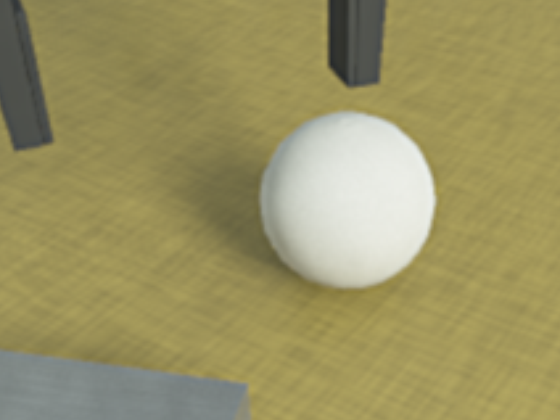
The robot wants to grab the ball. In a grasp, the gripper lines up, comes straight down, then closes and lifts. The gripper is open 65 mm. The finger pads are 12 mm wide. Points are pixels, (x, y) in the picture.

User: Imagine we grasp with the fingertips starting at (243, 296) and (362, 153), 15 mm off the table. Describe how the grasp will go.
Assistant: It's held firmly, and lifts cleanly.
